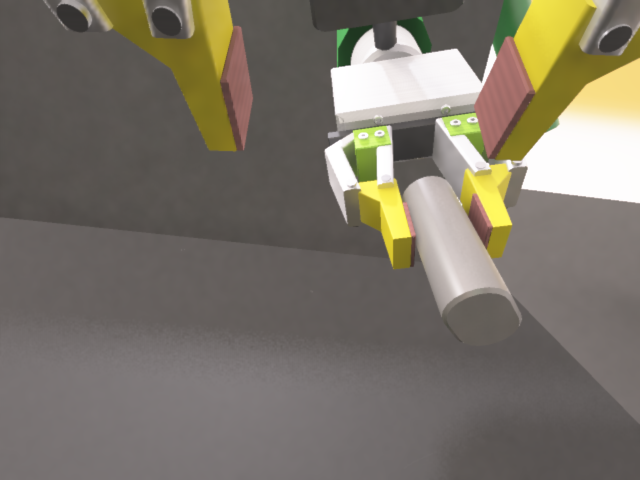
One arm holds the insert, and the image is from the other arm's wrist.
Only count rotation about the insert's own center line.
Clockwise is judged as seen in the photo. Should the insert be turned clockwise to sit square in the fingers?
Yes
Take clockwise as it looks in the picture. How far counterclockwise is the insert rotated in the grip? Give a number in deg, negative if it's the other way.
26
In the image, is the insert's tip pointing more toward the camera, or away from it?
Toward
